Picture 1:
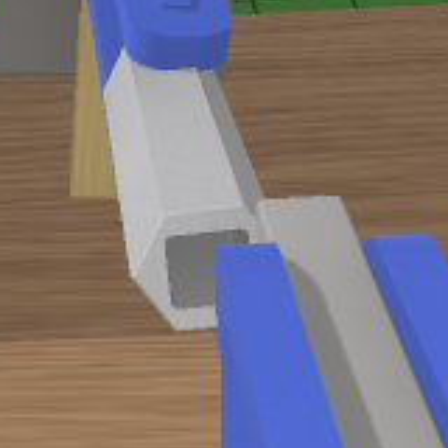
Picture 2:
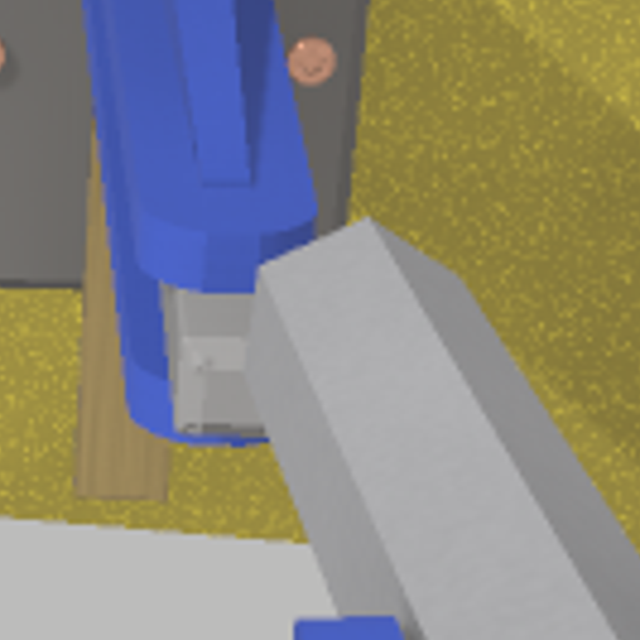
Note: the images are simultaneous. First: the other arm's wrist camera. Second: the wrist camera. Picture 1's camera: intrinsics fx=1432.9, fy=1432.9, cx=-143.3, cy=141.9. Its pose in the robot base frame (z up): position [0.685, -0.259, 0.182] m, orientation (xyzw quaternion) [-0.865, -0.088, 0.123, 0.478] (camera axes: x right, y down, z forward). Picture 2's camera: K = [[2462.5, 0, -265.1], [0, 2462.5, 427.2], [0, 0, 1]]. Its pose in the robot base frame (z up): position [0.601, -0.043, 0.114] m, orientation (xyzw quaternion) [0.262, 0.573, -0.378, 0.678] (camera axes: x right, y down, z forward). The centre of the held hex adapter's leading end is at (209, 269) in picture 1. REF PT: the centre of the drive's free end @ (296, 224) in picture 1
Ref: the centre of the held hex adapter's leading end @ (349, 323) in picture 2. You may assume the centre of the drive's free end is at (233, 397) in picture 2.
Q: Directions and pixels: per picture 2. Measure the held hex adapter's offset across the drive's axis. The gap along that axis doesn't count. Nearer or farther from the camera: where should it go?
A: farther
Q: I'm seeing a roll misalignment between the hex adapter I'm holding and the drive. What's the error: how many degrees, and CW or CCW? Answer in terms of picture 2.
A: 3.4° CW
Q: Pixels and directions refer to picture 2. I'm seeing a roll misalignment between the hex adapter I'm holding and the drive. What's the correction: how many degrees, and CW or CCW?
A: 3.4° CCW
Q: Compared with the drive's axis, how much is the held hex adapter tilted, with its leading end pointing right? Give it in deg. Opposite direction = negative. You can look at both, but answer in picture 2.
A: -4.9
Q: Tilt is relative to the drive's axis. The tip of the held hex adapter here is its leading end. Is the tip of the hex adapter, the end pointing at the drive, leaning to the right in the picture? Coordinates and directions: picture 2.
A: No
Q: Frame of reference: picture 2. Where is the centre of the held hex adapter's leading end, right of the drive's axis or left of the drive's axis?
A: right
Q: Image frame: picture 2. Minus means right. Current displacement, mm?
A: -7.1 mm
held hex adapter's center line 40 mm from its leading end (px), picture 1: (166, 109)
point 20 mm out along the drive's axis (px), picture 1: (259, 117)
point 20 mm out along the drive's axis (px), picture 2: (259, 561)
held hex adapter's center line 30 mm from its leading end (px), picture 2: (481, 582)
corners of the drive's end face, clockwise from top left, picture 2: (191, 355), (282, 358), (275, 439), (185, 436)
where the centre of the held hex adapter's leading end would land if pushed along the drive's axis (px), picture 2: (342, 300)
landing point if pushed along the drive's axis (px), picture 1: (214, 290)
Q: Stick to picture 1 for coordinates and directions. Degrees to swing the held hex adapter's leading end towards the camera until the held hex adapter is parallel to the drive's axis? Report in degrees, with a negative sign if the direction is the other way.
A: -4.8
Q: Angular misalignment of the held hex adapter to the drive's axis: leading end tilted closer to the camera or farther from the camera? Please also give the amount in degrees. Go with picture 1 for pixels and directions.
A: closer, 4.8 deg
